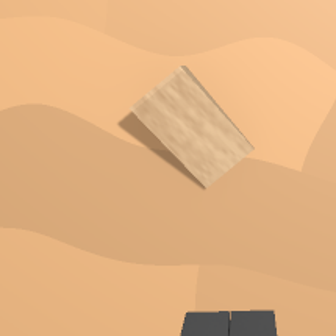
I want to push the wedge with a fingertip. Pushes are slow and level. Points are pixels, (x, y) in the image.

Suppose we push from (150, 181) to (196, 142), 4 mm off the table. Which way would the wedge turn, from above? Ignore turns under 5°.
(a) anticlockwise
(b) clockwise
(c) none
a
